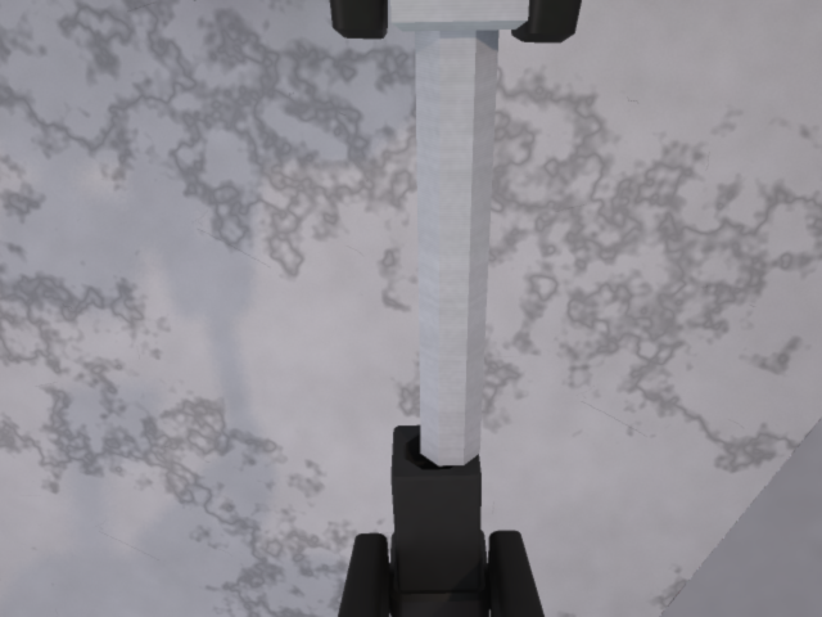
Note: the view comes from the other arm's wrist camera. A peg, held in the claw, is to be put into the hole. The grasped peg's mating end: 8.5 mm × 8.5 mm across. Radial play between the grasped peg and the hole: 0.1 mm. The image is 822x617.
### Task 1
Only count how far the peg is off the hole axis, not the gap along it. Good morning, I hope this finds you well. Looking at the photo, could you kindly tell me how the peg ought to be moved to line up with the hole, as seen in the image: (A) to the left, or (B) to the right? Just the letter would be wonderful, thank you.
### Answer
A
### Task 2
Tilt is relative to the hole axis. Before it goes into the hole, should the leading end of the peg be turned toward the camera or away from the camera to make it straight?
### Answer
toward
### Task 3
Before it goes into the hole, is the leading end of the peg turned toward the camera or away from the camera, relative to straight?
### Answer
away
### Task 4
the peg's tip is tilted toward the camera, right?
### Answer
no
